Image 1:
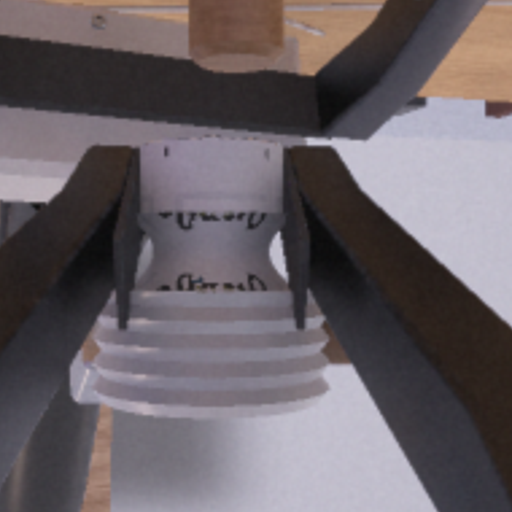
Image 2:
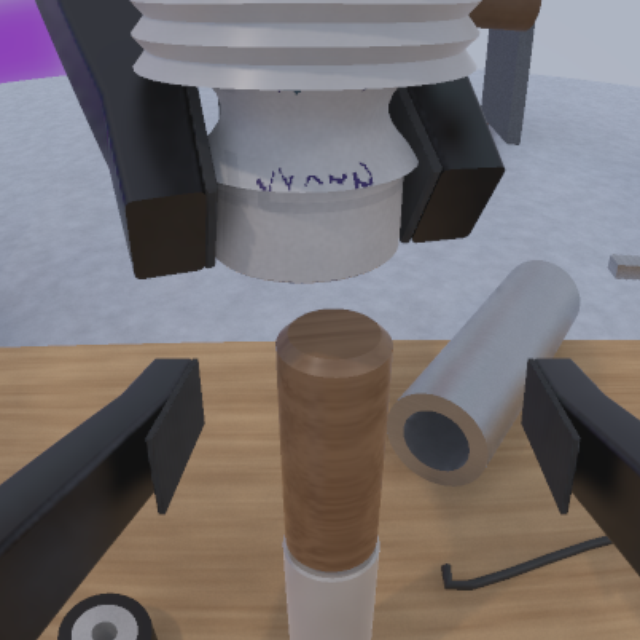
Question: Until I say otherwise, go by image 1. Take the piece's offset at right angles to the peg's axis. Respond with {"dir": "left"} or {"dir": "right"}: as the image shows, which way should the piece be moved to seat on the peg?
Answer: {"dir": "right"}
